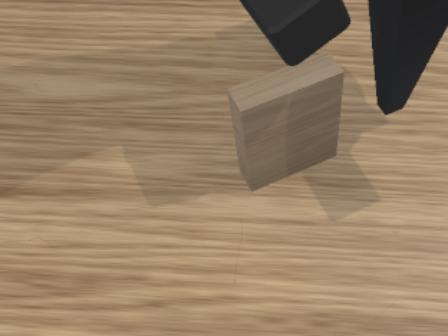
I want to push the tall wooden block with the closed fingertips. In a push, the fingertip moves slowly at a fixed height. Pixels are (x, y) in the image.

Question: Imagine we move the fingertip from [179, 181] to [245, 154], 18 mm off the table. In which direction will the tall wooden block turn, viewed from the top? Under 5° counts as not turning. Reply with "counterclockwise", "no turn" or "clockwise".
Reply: no turn
